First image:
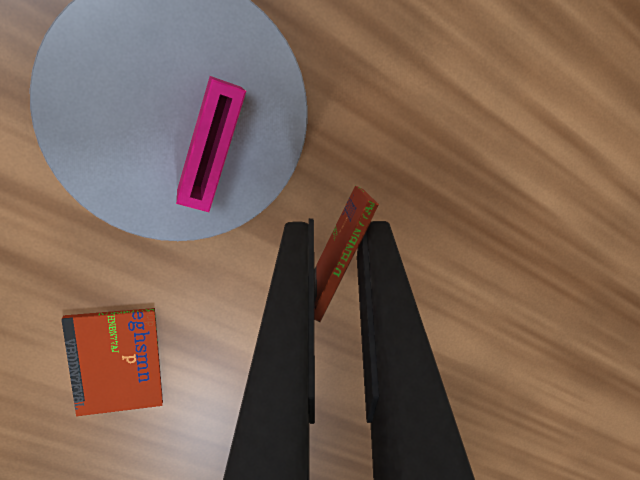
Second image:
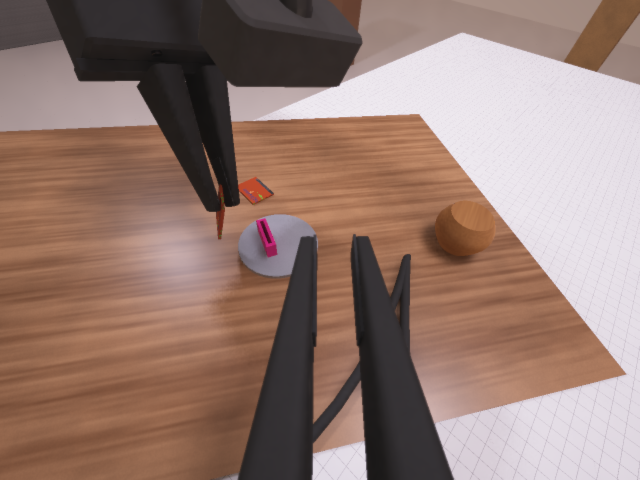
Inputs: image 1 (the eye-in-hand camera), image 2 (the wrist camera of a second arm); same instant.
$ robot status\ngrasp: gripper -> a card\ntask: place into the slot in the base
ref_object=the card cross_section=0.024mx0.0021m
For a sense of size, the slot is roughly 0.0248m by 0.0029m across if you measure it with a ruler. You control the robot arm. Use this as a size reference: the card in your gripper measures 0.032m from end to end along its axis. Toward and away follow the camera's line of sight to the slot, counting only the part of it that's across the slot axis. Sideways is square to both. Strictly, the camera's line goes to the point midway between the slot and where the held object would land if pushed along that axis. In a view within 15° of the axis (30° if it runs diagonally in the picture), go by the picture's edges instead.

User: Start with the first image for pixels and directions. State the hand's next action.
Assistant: Tilt the card's back end 6° right and 15° farther from the camera, pivoting on its leading end. Roll it 7° counterclockwise, as seen from its back end. Shift the card 16 mm left and 30 mm closer to the camera. Then slide it straight in.
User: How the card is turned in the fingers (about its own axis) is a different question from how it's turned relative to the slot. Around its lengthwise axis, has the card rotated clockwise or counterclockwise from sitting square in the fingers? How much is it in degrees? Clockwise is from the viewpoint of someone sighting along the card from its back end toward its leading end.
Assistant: clockwise, 26°
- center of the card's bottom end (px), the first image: (336, 232)
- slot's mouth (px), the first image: (210, 148)
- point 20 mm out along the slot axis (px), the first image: (214, 167)
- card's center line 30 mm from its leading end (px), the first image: (343, 259)
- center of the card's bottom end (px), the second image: (218, 227)
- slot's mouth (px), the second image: (265, 231)
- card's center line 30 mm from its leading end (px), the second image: (221, 198)
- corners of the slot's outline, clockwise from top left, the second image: (259, 221), (263, 220), (272, 242), (268, 243)
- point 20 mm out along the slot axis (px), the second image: (263, 214)
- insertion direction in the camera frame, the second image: [-0.06, 0.63, 0.78]
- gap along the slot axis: 9 mm
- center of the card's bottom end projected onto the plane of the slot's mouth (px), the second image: (220, 234)
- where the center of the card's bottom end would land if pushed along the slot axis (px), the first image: (328, 221)
